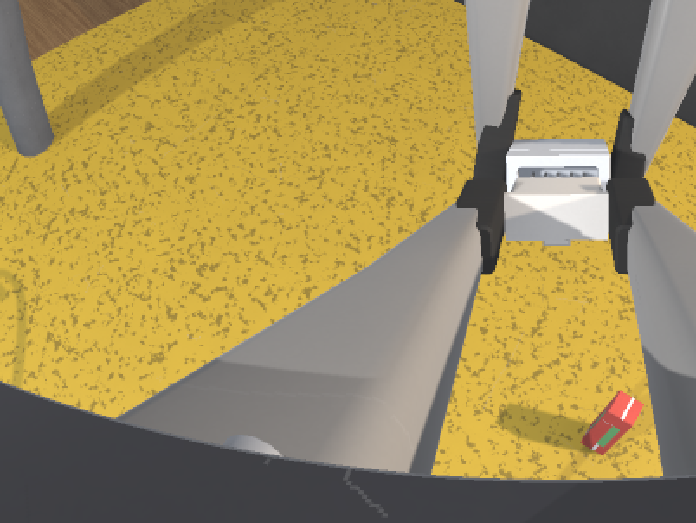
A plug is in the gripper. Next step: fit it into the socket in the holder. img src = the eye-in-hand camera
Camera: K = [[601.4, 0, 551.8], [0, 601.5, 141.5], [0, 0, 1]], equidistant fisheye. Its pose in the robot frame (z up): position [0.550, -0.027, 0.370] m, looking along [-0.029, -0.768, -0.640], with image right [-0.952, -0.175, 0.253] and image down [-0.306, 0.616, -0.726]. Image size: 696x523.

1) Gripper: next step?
It's lined up and straight, so slide it straight in.
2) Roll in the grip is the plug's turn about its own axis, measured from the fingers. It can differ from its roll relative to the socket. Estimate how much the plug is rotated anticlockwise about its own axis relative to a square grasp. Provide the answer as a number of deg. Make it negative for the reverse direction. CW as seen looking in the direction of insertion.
0
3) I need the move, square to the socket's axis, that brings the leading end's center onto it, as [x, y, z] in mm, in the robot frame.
[0.0, 0.0, 0.0]
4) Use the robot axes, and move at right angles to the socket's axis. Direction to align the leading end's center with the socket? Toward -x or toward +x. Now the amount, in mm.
0.0 mm
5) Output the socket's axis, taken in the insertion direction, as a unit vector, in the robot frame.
[0.00, -0.87, -0.50]
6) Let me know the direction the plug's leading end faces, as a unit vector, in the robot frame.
[0.00, -0.87, -0.50]
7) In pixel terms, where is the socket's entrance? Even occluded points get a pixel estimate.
(558, 186)
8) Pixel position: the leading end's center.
(557, 196)
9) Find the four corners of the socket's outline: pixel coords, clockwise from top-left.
(517, 167), (599, 166), (599, 204), (518, 205)
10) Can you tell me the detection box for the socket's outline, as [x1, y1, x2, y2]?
[517, 166, 599, 205]
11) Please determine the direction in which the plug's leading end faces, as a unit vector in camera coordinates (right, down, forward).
[0.03, -0.17, 0.99]
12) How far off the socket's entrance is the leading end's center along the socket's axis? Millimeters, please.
Hard to tell from nearly end-on: about 4 to 18 mm. A look from the side would settle it.
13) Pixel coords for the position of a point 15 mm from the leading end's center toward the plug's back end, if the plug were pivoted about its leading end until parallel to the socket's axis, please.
(556, 217)
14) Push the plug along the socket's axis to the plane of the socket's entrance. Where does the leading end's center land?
(558, 186)
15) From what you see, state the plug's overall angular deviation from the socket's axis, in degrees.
0°
